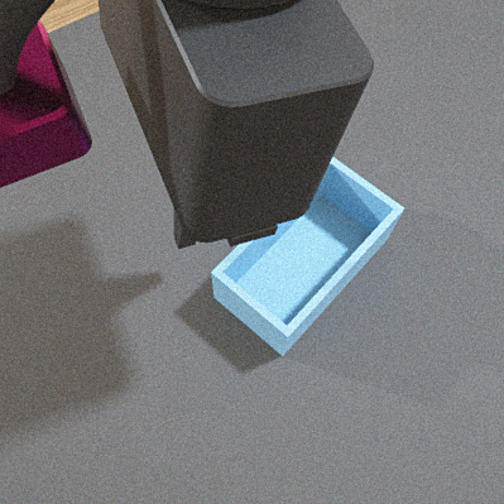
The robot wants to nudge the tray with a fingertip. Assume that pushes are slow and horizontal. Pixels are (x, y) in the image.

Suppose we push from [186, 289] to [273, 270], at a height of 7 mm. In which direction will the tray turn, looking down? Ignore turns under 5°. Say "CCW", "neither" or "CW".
CCW
